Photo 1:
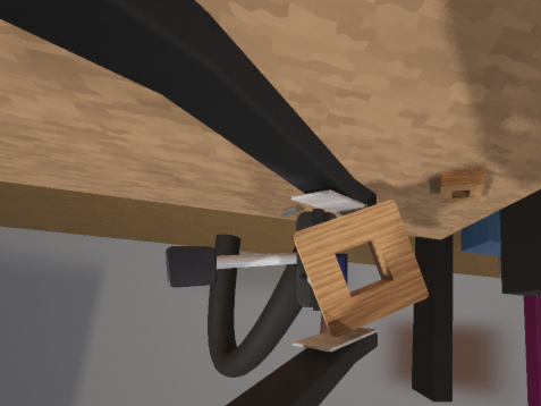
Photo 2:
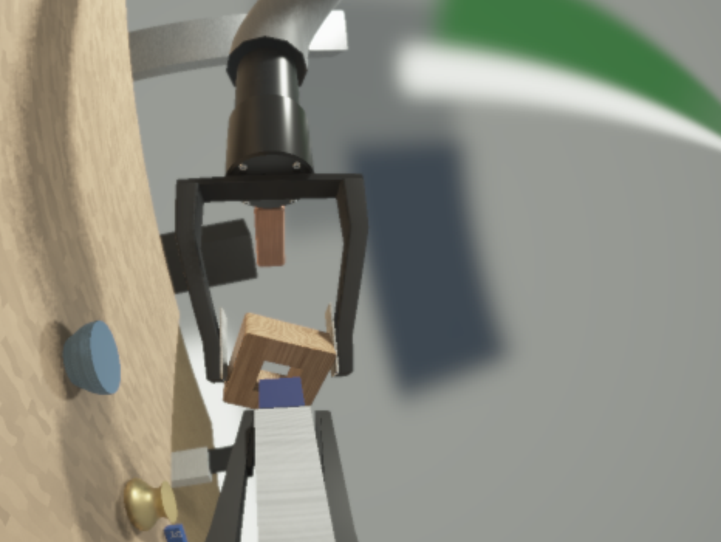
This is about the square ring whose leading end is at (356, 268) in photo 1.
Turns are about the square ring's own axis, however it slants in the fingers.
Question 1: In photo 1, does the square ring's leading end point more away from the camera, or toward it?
Away
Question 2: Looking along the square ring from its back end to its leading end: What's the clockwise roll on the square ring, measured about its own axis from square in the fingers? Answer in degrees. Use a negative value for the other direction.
-20
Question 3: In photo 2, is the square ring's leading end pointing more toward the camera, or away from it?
Toward
